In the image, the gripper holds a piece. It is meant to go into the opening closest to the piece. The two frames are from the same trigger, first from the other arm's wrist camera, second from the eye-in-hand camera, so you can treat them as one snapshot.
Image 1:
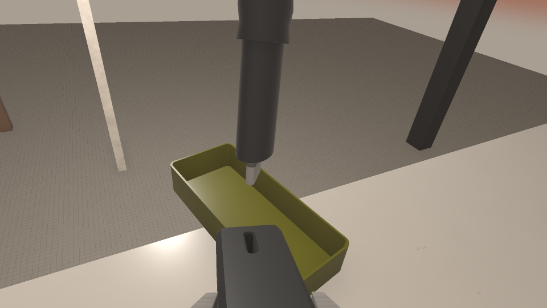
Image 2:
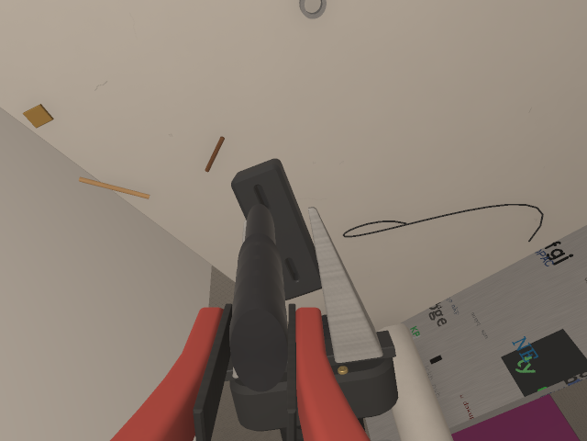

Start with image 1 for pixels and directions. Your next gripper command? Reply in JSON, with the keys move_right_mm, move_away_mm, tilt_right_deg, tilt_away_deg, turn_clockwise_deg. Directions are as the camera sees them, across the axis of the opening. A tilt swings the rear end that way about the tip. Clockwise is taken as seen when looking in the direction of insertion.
{"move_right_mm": -0.4, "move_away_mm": 2.8, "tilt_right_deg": -3, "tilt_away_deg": 4, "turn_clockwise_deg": -19}
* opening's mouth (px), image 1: [250, 241]
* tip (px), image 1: [253, 177]
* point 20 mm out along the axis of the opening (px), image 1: [251, 184]
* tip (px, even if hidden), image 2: [260, 221]
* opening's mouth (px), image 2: [262, 198]
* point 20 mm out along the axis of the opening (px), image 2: [258, 212]
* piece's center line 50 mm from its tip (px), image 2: [259, 290]
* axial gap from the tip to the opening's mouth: 23.5 mm
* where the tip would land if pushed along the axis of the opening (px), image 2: [264, 204]
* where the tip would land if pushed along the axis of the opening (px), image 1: [252, 246]
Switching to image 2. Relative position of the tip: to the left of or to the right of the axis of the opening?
right
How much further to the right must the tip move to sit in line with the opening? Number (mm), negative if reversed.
-1.7
